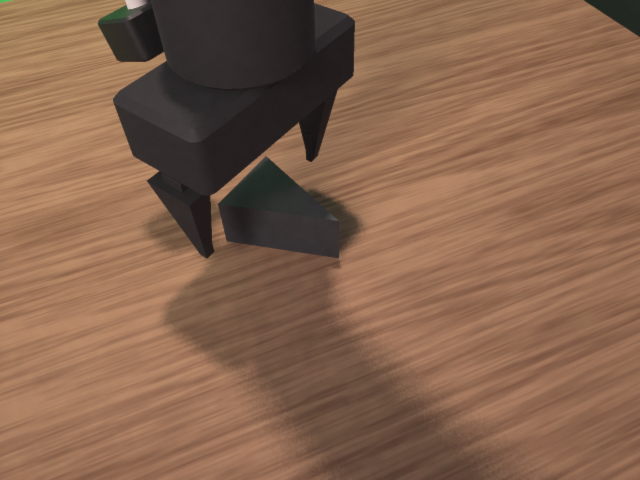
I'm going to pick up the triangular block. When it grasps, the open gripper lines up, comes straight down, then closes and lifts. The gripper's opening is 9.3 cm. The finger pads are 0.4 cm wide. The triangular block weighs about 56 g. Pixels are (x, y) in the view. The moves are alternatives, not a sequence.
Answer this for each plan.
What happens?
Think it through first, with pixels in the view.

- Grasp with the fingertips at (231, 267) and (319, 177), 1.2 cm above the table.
Way in: clear.
The fingers overlap it by 2.3 cm from their tips.
Width at the pads: 3.3 cm
Once gripped, the pads press on it about 20° from head-on.
Weight: about 56 g
Center of mass: (275, 211), 0.2 cm horizontally from the middle of where it's gripped
The pads can hold that.
Answer: It's held firmly, and lifts cleanly.

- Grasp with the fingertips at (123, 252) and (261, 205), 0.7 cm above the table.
Way in: a finger hits the triangular block at (258, 173).
Answer: A finger hits the triangular block on the way in.

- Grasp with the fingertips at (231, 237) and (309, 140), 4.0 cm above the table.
Way in: clear.
Between the pads: nothing. They close 0.4 cm short of it.
Answer: The fingers miss it, and close on air.
